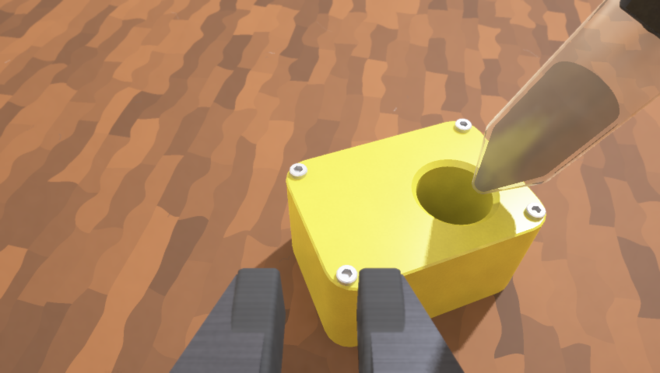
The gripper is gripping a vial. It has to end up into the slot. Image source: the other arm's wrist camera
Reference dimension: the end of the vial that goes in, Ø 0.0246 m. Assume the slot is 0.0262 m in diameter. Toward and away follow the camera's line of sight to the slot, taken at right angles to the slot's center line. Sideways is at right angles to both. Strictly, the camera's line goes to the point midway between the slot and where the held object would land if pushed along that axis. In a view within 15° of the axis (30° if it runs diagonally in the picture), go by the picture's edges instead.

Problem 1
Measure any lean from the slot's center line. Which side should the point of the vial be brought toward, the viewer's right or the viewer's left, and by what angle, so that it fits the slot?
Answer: The viewer's right, 19.2°
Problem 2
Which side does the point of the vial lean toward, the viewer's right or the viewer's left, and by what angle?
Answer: The viewer's left, 19.2°
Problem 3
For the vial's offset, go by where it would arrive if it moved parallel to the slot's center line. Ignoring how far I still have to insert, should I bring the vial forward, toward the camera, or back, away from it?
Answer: I should bring it forward.
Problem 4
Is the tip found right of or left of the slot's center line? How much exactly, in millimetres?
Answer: Right, 7.1 mm
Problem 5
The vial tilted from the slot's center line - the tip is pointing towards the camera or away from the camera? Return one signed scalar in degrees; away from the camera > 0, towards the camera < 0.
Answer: 0.6
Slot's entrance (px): [455, 190]
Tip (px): [479, 186]
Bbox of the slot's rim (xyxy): [417, 163, 494, 221]
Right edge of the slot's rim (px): [493, 203]
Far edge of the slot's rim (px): [464, 165]
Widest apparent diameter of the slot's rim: 79 px
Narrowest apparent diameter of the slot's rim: 56 px
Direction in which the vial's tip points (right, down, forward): [-0.30, 0.51, 0.81]
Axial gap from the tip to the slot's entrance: 1.2 mm
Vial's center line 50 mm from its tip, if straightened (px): [527, 61]
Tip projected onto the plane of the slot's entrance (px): [479, 188]
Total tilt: 19.2°
